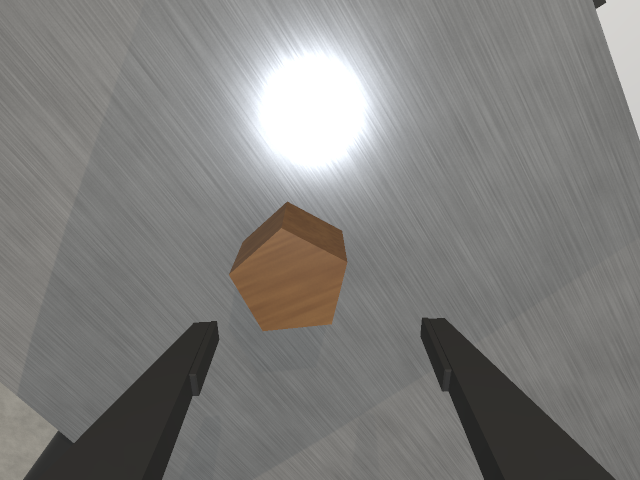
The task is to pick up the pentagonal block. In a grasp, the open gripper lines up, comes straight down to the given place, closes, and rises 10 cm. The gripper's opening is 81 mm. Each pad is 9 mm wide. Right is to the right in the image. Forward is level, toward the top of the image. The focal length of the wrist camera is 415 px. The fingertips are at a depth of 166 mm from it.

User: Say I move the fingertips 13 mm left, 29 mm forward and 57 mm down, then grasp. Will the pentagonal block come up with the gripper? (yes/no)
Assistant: no

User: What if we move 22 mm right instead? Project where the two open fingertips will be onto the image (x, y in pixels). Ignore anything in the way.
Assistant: [273, 330] and [476, 326]

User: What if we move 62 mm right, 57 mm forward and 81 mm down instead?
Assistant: [359, 150] and [511, 147]

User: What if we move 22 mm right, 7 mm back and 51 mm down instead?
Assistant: [282, 284] and [438, 281]

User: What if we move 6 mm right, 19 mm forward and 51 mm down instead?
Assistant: [250, 238] and [412, 235]
